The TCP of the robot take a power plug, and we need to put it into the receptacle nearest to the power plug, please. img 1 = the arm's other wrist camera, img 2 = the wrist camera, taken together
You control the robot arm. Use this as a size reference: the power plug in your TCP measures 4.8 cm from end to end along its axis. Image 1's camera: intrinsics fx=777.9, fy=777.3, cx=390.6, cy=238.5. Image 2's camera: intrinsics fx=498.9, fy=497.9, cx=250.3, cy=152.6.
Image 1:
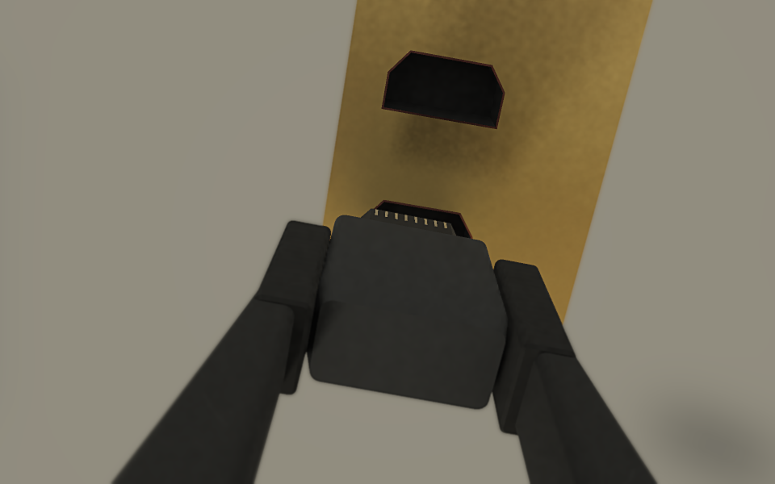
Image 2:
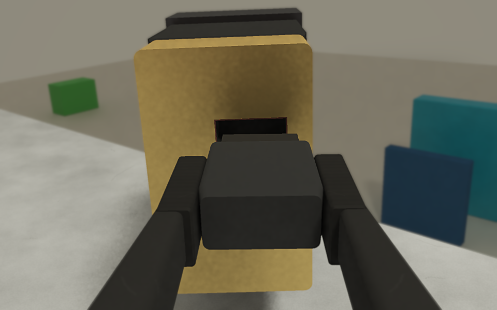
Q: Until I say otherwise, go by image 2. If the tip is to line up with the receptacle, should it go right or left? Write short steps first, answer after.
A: Tip at (260, 151), receptacle at (251, 136)
Gap along the axis ≈ 10.7 mm
Pushed straight in, it lands at (260, 140)
Its miss has a component of 8.7 px right
Scale that way ≈ 3.03 px/mm
Offset = 8.7 / 3.03 = 2.9 mm
So: left

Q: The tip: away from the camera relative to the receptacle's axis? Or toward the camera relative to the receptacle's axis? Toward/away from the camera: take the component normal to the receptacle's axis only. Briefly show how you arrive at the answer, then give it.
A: Image 2: tip at (260, 151), receptacle at (251, 136)
Image 1: tip at (405, 241), receptacle at (416, 233)
Let g be the gap along the axis, d the offset away from image 2's camera, and s the offset to the right in image 2
s ≈ 2.9 mm
In image 2 it looks 4.5 mm out along the axis: 0.31 g + 0.95 d - 0.03 s = 4.5
In image 1 it looks 1.5 mm out along the axis: 0.33 g - 0.91 d - 0.26 s = 1.5
Solving: g = 10.6 mm, d = 1.4 mm
So: away

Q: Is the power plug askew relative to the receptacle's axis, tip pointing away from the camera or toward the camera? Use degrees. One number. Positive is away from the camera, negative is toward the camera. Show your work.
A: Tip at (260, 151)
30 mm back along its center line: (260, 190)
If it were straight, that would be at (260, 190)
The difference has a component of 0.0 px away from the camera
At about 3.6 px/mm, that's 0.0 / 3.6 = 0.0 mm
Its rear end leans asin(0.0 / 30) = 0° that way
So: 0

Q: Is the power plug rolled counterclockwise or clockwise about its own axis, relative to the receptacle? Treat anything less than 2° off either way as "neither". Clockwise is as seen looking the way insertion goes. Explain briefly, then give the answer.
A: Across its tip, its midline runs from (223, 151) to (296, 150)
Matched to the receptacle, that would run from (223, 152) to (296, 149)
So it's rolled about 1° clockwise
So: neither
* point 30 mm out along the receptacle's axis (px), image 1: (419, 289)
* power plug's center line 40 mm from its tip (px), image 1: (406, 331)
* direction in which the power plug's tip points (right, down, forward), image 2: [0.01, -0.34, 0.94]
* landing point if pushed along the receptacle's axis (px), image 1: (405, 224)

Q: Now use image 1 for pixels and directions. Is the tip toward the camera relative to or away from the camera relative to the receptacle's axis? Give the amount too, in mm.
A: toward, 2.1 mm

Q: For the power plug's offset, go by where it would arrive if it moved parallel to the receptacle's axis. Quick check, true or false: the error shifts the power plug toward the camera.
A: True
